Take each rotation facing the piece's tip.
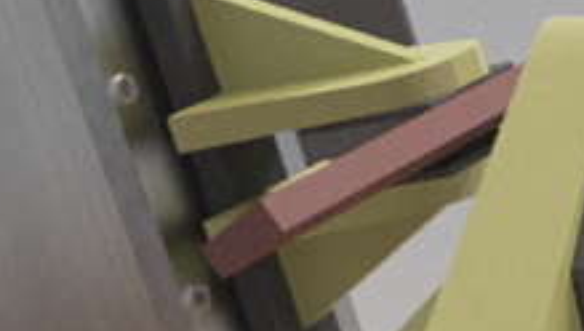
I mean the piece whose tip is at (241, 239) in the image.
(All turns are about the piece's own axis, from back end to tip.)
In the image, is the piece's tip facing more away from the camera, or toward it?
Toward

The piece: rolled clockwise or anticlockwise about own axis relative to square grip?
Anticlockwise
